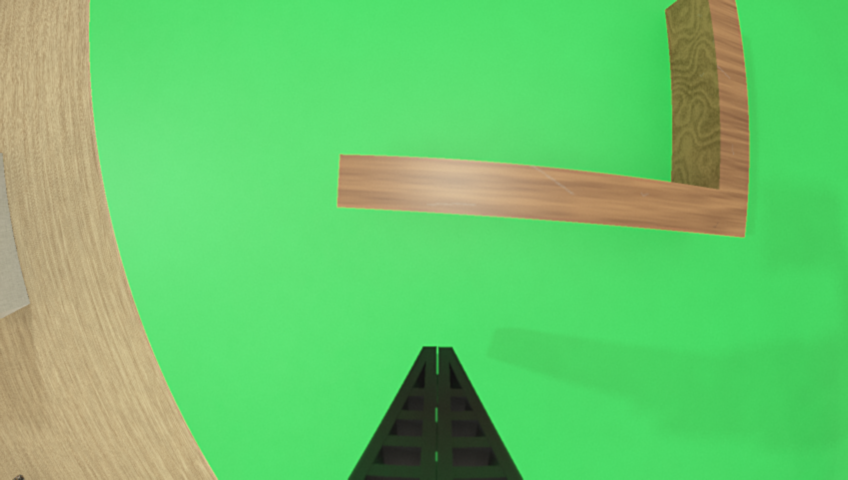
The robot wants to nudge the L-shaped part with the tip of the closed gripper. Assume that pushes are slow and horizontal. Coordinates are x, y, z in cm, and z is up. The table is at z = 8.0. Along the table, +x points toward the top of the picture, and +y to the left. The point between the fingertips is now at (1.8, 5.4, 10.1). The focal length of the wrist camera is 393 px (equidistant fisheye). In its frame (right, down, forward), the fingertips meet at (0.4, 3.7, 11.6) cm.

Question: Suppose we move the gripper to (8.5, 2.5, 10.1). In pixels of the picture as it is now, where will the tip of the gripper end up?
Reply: (539, 137)

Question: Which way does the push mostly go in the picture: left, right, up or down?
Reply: up

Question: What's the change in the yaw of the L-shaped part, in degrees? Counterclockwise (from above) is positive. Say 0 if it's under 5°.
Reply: -18

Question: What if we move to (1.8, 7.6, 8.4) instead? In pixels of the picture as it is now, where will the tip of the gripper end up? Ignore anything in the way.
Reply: (375, 340)

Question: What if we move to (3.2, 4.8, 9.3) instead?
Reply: (458, 311)
